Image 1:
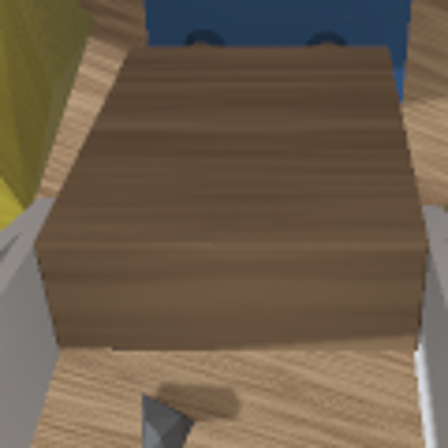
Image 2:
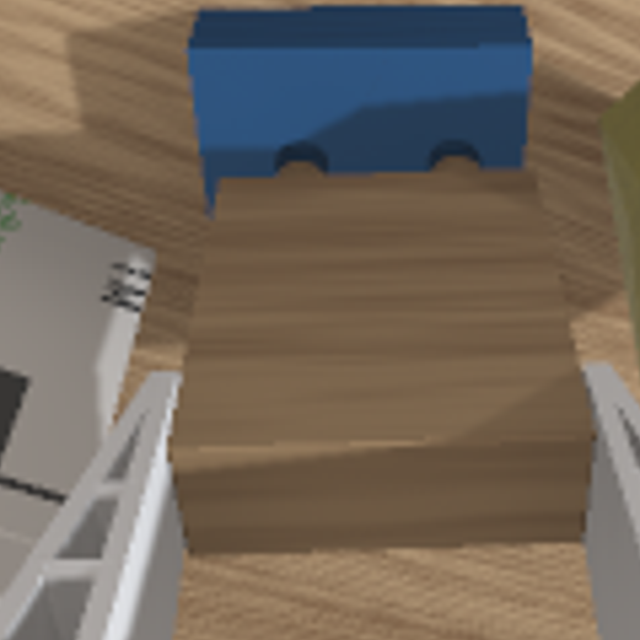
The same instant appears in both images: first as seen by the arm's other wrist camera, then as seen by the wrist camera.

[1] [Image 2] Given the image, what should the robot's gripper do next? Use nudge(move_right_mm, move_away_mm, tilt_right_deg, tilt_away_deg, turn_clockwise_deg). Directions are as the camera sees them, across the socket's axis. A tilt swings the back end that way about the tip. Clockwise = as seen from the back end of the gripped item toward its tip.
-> nudge(0.0, 0.1, 0, 1, 1)
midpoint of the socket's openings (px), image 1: (265, 51)
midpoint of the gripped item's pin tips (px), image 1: (264, 61)
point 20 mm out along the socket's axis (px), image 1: (261, 93)
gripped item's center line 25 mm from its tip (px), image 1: (257, 120)
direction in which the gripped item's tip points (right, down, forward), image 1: [0.01, -0.55, 0.84]
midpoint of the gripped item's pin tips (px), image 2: (378, 180)
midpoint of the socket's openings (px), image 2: (377, 165)
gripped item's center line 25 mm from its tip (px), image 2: (379, 267)
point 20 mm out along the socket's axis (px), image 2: (378, 231)
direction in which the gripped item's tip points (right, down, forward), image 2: [-0.03, -0.64, 0.76]
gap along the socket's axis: 5 mm
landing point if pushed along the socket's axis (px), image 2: (378, 164)
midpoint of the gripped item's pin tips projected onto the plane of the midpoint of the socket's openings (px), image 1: (265, 51)
